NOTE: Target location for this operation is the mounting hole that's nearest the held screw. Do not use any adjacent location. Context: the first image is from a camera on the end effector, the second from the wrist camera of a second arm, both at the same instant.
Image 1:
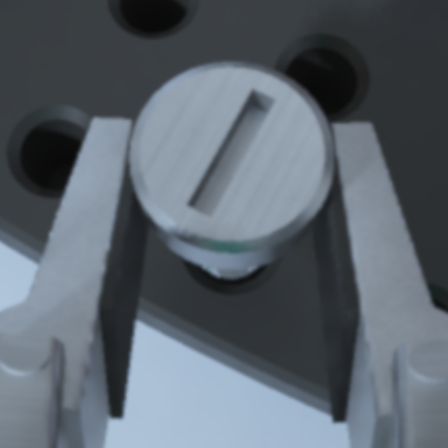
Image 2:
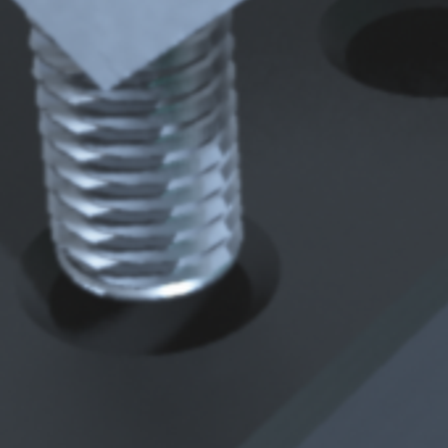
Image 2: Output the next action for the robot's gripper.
It's lined up and straight, so push it straight in.
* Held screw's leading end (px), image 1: (230, 243)
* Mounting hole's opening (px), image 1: (232, 244)
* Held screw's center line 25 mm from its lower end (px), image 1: (231, 207)
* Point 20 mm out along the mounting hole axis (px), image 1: (232, 217)
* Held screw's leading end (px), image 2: (148, 248)
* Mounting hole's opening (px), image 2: (148, 272)
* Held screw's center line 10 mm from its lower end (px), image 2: (137, 113)
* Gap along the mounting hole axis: 2.1 mm
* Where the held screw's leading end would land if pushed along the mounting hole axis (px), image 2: (151, 274)
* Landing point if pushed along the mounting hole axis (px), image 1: (230, 246)
